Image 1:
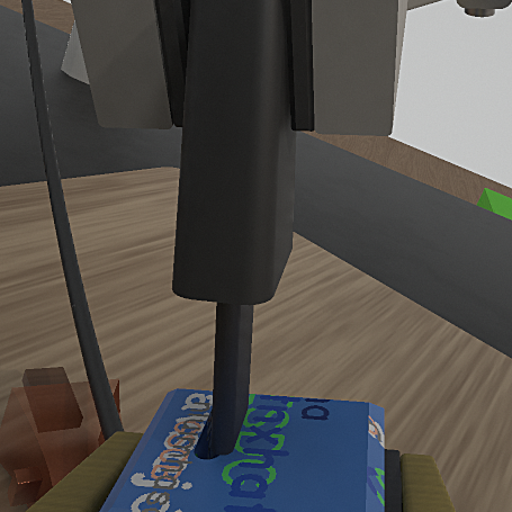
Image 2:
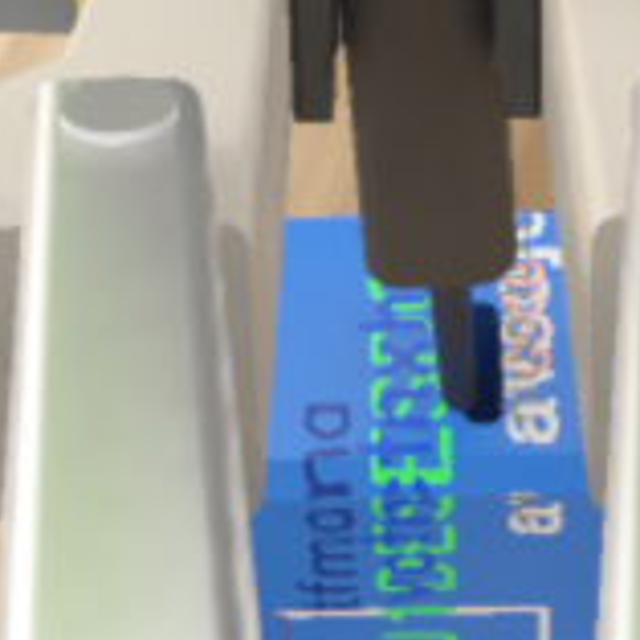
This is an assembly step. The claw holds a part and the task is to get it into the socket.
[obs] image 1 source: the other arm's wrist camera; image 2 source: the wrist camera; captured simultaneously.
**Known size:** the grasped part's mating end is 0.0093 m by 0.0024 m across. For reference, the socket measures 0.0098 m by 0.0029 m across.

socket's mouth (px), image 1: (216, 429)
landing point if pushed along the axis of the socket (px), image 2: (457, 359)
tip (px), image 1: (230, 428)
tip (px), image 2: (457, 354)
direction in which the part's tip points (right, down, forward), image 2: [0.09, 0.75, 0.65]
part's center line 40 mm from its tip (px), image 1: (248, 43)

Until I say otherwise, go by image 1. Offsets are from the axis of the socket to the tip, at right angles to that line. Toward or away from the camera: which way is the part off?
Toward the camera

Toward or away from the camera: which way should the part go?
Away from the camera
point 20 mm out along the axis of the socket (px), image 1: (215, 252)
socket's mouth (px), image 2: (481, 361)

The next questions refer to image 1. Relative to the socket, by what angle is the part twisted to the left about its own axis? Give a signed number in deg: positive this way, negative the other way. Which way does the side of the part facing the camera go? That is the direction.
0
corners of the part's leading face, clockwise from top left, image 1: (229, 403), (249, 405), (231, 456), (209, 453)
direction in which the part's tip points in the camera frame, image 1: [-0.08, 0.97, 0.24]
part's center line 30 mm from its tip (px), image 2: (424, 41)

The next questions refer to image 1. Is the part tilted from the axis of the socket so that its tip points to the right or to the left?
left

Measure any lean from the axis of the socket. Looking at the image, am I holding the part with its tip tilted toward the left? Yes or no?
Yes

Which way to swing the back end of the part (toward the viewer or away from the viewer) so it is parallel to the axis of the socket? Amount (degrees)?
away, 1 deg

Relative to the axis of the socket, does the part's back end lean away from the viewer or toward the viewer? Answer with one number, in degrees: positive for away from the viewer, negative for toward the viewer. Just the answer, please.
-1
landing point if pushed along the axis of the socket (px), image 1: (230, 431)
